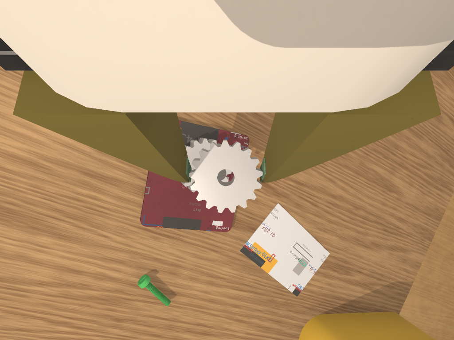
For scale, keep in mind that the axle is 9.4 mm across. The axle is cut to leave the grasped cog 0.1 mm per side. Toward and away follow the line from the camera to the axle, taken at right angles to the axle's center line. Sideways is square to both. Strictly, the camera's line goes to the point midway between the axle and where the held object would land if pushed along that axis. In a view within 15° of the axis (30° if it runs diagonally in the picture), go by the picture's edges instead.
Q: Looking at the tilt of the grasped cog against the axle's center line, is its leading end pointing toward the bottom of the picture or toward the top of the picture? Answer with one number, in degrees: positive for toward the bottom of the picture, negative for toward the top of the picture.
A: -9
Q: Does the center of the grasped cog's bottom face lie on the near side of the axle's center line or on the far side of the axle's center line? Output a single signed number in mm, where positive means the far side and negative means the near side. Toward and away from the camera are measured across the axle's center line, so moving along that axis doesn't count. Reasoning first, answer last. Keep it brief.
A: Leading end at (225, 174), axle at (219, 173)
Gap along the axis ≈ 11.0 mm
Pushed straight on, it lands at (219, 171)
Its miss has a component of 0.9 px to the near side
Scale that way ≈ 1.46 px/mm
Offset = 0.9 / 1.46 = 0.6 mm
=> -0.6
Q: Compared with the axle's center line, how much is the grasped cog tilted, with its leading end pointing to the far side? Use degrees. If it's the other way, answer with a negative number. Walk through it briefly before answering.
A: Leading end at (225, 174)
10 mm back along its center line: (225, 177)
If it were straight, that would be at (232, 177)
The difference has a component of 5.2 px to the near side
At about 1.61 px/mm, that's 5.2 / 1.61 = 3.2 mm
Its tail end leans asin(3.2 / 10) = 19° that way, so its leading end points to the far side
=> +19
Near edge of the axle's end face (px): (213, 170)
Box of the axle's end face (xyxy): [212, 166, 226, 180]
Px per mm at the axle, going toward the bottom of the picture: 1.6
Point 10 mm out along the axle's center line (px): (225, 176)
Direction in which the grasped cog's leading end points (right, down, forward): [0.00, -0.15, 0.99]
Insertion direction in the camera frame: [-0.36, -0.16, 0.92]
